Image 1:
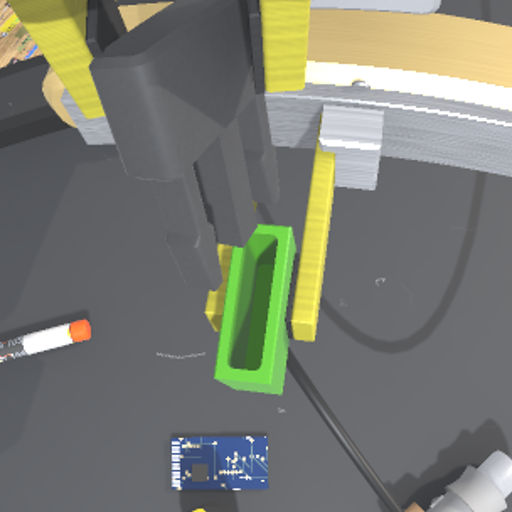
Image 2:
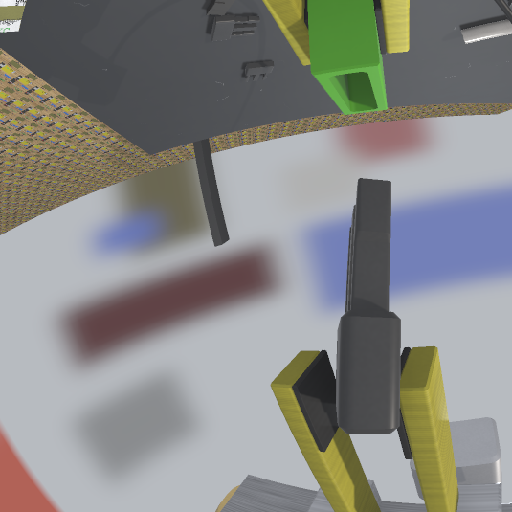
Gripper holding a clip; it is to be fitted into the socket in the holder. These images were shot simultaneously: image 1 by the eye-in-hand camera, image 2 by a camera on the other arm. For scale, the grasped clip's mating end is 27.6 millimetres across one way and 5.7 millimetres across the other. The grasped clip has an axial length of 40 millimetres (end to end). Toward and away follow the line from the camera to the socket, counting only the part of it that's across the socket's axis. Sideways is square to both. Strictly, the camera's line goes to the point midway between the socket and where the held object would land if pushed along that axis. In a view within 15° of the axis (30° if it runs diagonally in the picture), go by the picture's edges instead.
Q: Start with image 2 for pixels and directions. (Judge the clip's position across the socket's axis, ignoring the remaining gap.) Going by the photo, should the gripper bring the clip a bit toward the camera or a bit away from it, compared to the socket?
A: A bit away from the camera, 4.6 mm.

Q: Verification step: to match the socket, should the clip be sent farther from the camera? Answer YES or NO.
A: YES

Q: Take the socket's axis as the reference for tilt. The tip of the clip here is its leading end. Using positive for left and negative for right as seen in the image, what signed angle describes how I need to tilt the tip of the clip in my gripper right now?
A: 8°

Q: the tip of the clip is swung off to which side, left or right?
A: right

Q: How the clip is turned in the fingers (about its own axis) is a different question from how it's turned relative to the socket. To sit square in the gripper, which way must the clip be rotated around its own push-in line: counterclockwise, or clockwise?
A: It must be rotated counterclockwise, by 28 degrees.

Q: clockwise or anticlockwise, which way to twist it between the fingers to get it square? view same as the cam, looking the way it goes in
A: anticlockwise

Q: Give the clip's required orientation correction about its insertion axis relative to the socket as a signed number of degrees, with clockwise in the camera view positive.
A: -13°

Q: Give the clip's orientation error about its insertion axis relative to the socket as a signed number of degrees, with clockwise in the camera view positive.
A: 13°

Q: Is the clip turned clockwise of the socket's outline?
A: Yes.

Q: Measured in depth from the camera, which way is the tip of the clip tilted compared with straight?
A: Away from the camera

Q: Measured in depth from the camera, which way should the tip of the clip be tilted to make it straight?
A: Toward the camera
